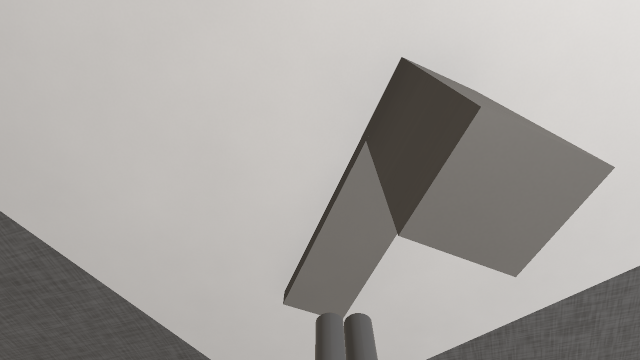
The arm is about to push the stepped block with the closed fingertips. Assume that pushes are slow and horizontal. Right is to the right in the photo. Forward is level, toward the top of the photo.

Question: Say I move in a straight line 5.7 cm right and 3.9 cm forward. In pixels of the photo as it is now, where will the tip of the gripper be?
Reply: [550, 230]

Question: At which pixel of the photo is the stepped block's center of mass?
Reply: [412, 178]

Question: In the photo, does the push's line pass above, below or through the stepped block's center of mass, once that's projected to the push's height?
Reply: Below it

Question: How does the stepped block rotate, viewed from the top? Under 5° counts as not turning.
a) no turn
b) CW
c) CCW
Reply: c
